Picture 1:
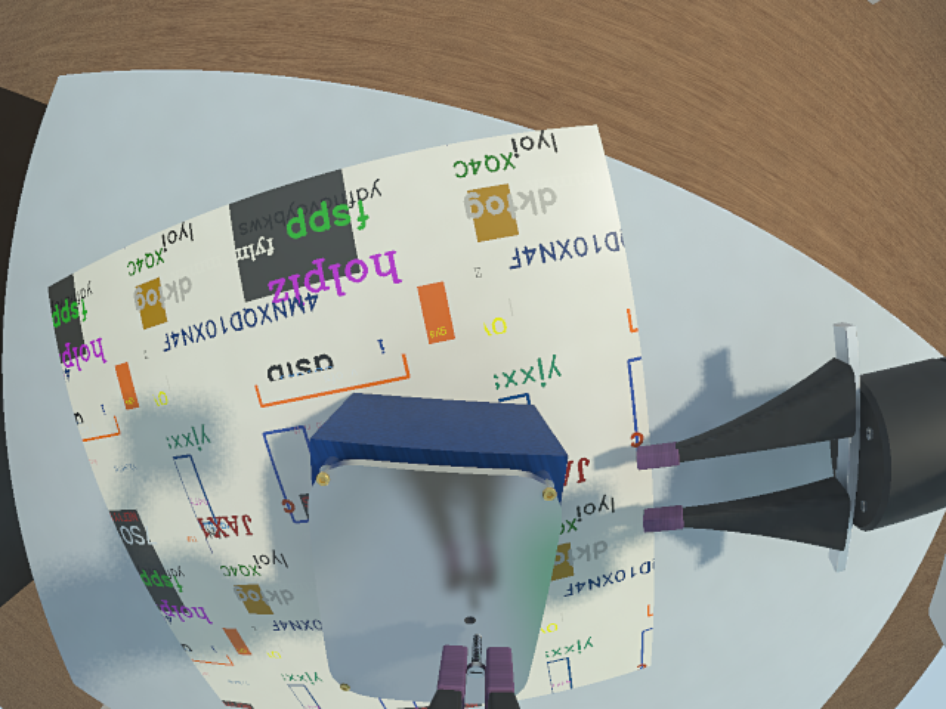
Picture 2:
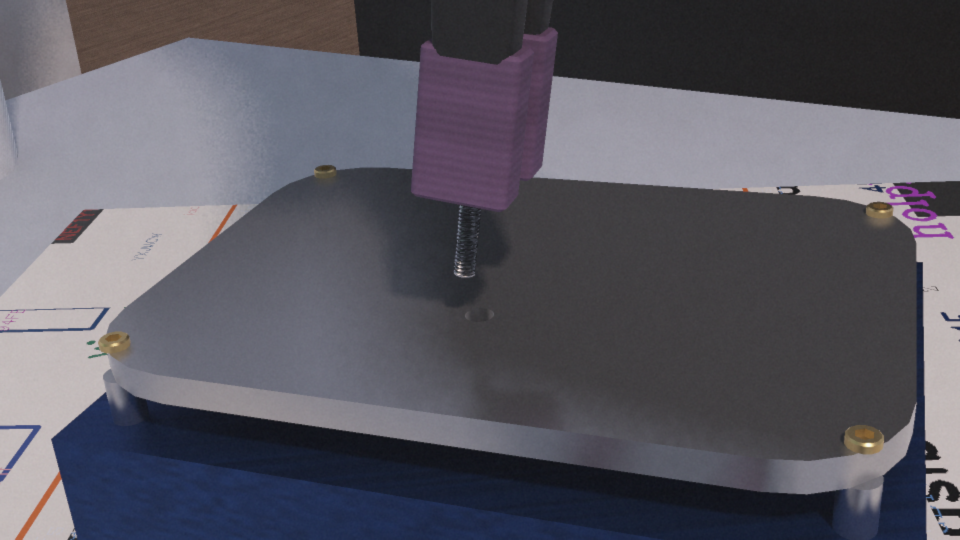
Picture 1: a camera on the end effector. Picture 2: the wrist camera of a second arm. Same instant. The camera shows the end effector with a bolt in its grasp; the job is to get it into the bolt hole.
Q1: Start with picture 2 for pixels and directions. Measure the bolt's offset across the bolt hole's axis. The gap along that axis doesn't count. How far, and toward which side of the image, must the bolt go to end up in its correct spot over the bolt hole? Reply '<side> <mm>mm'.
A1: right 2mm

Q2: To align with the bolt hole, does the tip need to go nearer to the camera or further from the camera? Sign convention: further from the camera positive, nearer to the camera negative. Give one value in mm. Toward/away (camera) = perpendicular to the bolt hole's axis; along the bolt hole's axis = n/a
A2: +2

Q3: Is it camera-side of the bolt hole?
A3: Yes.

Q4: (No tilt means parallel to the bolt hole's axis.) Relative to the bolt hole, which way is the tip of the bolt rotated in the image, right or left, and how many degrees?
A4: Left, 9 degrees

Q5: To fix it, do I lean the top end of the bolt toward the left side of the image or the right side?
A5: Left side

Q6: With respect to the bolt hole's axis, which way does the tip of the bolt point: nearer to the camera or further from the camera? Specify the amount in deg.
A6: 2° nearer
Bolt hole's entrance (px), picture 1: (470, 620)
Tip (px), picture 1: (477, 637)
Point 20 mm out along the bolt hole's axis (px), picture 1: (472, 662)
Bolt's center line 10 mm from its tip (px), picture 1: (476, 655)
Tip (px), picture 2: (464, 273)
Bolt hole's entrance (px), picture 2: (479, 314)
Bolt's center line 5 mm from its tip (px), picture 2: (467, 239)
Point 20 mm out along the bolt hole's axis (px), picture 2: (470, 179)
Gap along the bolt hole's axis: 7 mm
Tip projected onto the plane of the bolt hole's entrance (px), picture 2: (467, 321)
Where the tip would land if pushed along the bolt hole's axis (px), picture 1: (476, 622)
